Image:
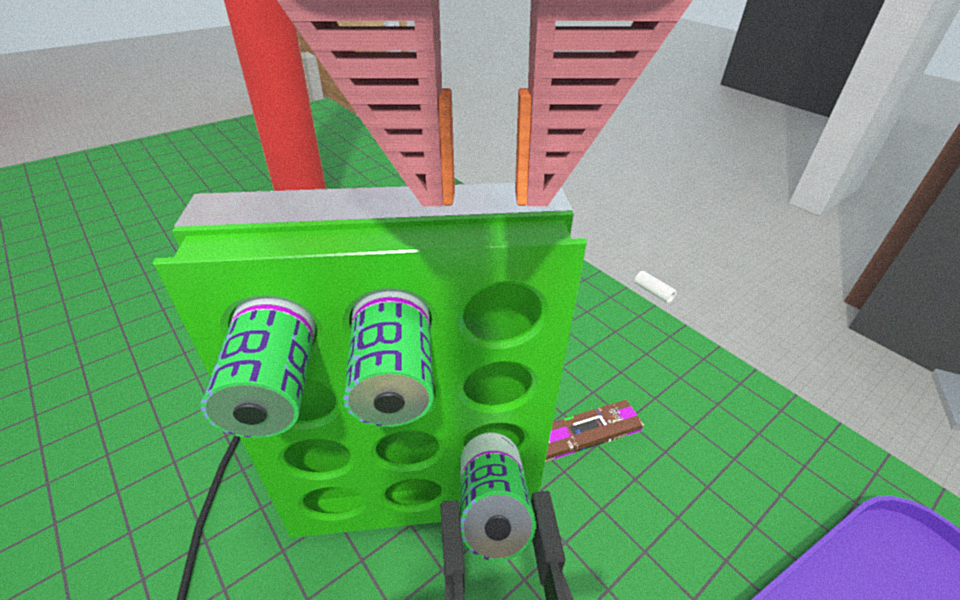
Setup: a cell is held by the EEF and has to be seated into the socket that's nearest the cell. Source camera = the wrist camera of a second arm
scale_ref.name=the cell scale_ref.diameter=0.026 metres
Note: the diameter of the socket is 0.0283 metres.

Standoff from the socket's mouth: 8.2 mm
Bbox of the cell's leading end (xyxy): [461, 432, 519, 488]
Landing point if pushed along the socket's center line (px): (488, 444)
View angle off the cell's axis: 26 deg
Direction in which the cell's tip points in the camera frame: [-0.04, -0.14, 0.99]
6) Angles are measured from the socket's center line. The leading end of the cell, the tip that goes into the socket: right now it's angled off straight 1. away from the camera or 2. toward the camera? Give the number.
1
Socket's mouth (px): (494, 443)
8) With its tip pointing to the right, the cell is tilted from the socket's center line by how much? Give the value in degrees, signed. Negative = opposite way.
+1
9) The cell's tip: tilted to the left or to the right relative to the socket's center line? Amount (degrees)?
Right, 1 deg
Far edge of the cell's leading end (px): (494, 488)
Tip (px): (490, 460)
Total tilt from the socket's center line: 33 deg
